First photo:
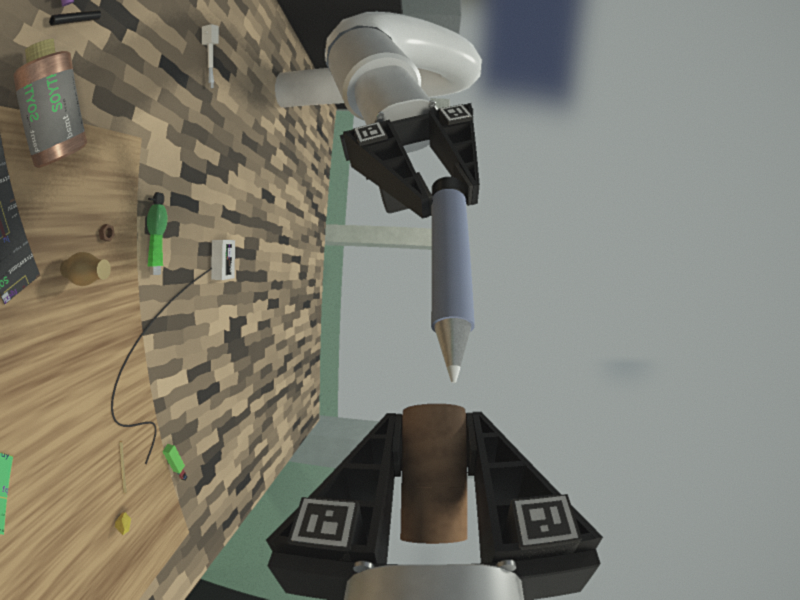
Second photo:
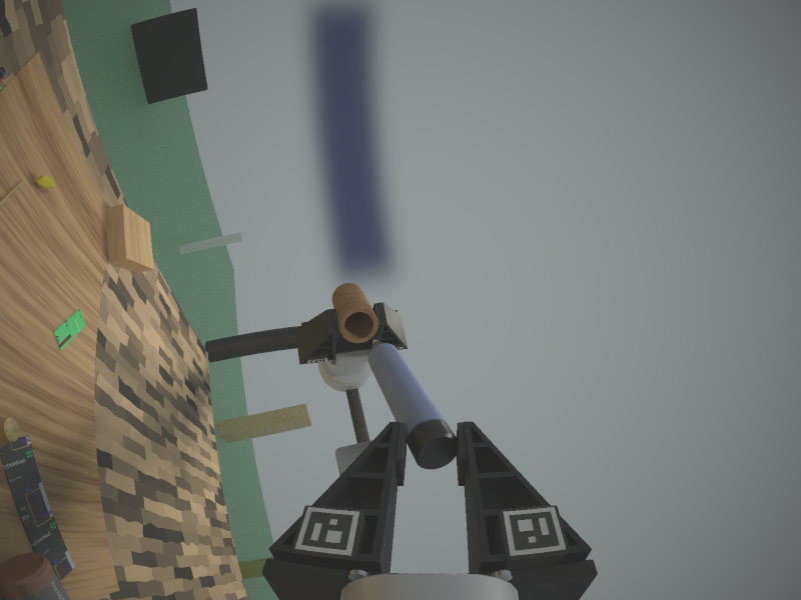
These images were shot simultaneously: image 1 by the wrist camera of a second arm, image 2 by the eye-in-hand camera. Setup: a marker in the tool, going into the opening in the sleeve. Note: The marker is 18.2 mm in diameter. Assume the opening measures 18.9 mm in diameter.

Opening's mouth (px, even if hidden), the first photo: (434,410)
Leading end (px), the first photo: (453,382)
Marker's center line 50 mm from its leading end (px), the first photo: (451,276)
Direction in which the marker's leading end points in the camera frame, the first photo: [-0.05, 0.86, -0.52]
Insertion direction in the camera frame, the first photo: [-0.02, 0.88, -0.48]
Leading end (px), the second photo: (374,340)
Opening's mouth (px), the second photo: (358,325)
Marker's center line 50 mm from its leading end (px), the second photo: (395,379)
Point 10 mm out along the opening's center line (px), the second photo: (361,332)
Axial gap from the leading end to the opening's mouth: 9.4 mm
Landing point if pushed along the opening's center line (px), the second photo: (371,334)
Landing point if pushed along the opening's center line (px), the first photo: (454,405)

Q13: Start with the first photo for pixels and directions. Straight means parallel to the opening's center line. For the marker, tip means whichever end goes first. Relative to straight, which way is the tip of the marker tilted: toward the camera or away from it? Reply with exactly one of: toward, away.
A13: toward

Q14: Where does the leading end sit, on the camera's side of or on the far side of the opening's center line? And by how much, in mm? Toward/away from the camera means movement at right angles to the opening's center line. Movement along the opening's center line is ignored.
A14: Camera's side, 7.2 mm

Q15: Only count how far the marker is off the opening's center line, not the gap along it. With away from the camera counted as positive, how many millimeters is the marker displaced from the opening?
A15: -7.2 mm
